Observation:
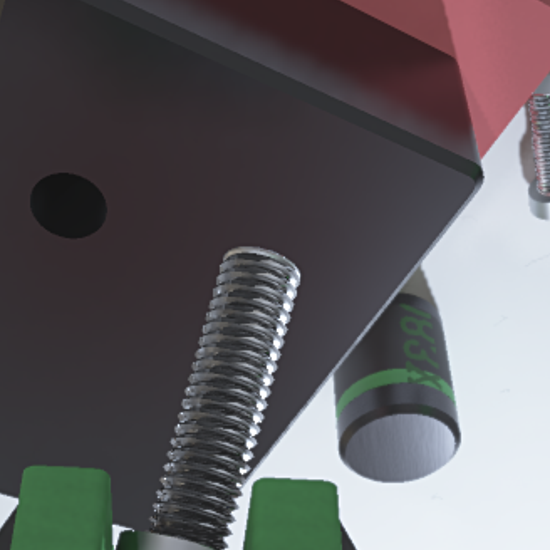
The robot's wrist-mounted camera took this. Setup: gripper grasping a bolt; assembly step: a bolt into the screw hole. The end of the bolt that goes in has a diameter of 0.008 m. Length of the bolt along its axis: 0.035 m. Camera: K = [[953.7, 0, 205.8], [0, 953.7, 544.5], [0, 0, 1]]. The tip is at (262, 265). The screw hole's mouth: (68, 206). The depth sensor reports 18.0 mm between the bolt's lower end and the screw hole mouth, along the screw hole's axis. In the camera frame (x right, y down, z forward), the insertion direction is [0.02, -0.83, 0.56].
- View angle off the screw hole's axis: 37°
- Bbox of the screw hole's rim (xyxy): [30, 172, 107, 238]
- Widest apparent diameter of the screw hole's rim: 79 px
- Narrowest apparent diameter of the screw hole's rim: 63 px

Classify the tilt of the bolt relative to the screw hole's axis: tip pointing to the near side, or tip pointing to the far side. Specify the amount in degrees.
27° to the near side

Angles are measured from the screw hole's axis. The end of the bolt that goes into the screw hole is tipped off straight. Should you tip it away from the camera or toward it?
away

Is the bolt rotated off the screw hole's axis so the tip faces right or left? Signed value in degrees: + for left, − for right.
-11

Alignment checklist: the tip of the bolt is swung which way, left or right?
right
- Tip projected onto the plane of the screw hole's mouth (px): (260, 155)

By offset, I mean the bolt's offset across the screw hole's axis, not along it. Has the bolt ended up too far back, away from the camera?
No

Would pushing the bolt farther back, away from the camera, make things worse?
No
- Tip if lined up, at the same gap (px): (50, 315)
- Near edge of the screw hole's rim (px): (68, 173)
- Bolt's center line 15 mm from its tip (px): (222, 409)
